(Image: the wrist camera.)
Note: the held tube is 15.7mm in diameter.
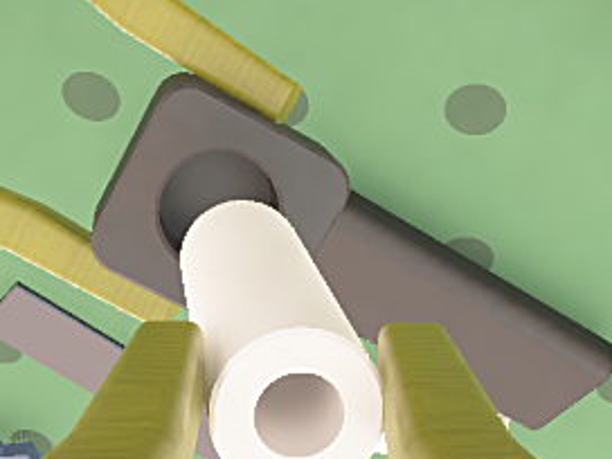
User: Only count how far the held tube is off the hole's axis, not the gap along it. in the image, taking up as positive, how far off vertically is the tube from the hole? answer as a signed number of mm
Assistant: -1.9 mm
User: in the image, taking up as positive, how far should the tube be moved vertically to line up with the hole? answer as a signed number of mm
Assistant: +1.9 mm
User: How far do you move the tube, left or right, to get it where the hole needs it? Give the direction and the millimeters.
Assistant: 1.3 mm left
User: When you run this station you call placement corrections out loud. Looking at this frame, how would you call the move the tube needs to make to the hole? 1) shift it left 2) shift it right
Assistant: 1
